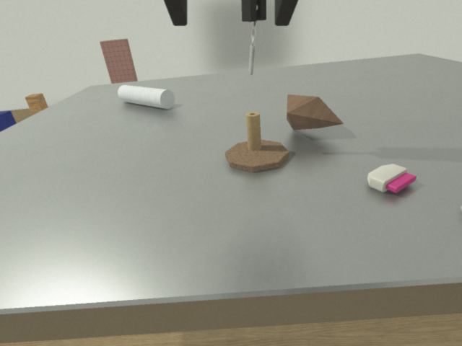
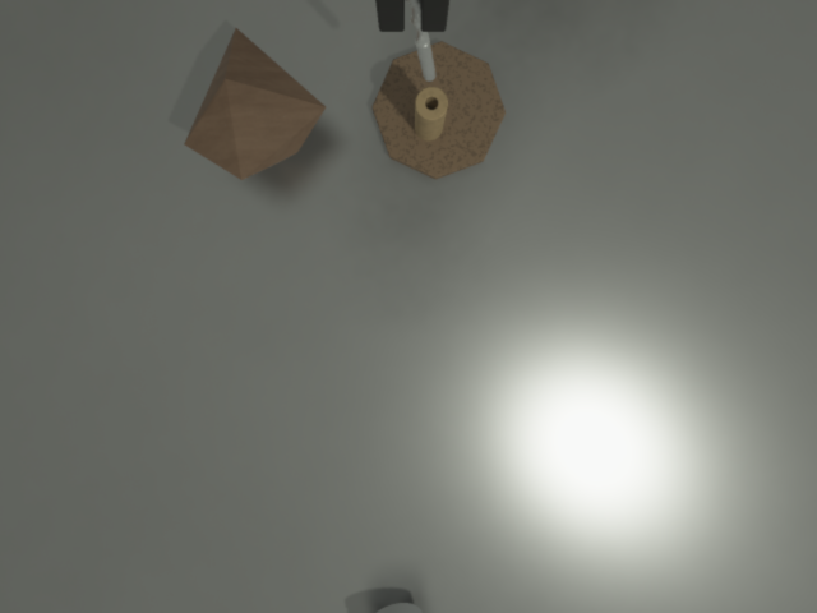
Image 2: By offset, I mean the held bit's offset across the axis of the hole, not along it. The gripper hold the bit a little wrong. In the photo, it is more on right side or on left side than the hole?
Left side
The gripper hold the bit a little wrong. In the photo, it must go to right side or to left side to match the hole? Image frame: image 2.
Right side
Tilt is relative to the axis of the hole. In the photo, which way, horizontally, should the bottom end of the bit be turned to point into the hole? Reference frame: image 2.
Left
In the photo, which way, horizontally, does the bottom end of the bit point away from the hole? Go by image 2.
Right
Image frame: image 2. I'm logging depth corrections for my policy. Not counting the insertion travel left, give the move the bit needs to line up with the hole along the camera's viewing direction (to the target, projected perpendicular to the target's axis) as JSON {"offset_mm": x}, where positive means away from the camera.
{"offset_mm": 2.3}
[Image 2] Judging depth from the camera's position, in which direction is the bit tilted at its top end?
Away from the camera's position
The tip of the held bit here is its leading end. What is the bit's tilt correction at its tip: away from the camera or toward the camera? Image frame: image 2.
The tip needs 2° away from the camera.
